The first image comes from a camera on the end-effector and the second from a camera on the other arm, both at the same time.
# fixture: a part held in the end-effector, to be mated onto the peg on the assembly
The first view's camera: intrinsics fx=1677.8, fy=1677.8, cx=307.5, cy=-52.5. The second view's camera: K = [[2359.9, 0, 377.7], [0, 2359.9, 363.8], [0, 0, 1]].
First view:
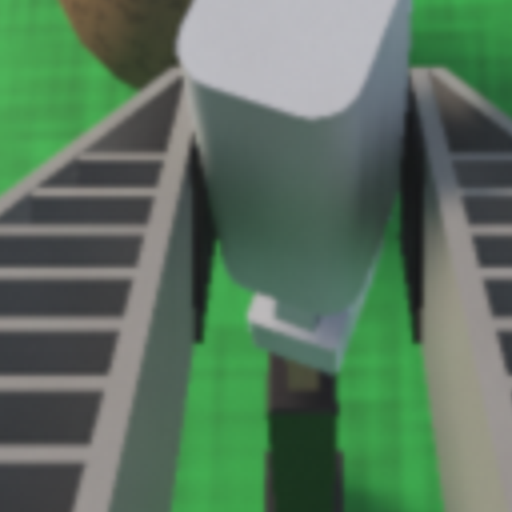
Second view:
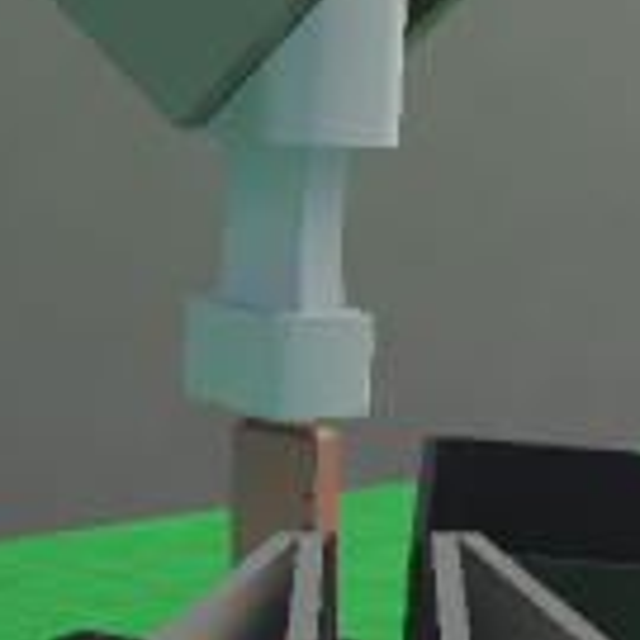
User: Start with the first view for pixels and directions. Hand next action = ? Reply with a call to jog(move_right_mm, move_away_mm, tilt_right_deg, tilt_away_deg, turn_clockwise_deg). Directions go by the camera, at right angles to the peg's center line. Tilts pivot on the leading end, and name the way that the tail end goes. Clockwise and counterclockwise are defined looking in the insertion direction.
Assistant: jog(-1.9, 0.0, 2, 0, -21)
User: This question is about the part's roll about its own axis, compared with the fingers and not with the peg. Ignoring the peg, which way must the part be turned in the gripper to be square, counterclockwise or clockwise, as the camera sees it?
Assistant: It must be turned counterclockwise in the gripper.
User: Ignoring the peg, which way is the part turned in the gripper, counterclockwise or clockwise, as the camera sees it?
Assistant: It's turned clockwise in the gripper.
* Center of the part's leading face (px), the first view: (318, 294)
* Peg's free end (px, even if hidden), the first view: (302, 299)
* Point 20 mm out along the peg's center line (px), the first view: (301, 236)
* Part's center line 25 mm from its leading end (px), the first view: (313, 213)
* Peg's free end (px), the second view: (286, 421)
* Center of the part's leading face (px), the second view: (274, 406)
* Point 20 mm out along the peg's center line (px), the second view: (292, 205)
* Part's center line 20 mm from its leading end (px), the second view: (284, 187)
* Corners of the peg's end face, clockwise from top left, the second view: (246, 417), (257, 414), (326, 426), (315, 428)
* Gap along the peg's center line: 2 mm
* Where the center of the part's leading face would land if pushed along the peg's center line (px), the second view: (274, 424)
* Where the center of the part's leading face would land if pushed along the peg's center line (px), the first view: (318, 299)
